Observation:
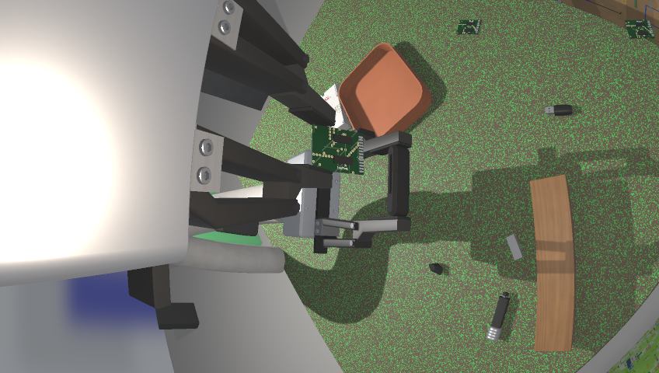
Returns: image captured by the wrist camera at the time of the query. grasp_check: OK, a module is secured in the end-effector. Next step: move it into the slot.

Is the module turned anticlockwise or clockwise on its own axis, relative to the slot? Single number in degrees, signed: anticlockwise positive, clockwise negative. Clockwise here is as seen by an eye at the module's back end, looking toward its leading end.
1
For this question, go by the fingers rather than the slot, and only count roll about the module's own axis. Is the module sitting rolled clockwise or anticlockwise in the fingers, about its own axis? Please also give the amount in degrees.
Anticlockwise, 6°
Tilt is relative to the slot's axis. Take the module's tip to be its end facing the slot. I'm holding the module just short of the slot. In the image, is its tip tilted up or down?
Up
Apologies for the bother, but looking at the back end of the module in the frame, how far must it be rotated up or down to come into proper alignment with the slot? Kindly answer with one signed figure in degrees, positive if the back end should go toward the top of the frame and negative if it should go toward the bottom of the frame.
+4°
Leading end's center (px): (363, 154)
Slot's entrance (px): (390, 173)
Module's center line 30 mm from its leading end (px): (325, 148)
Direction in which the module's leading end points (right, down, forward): [0.85, 0.06, 0.52]
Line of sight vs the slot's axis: 46°
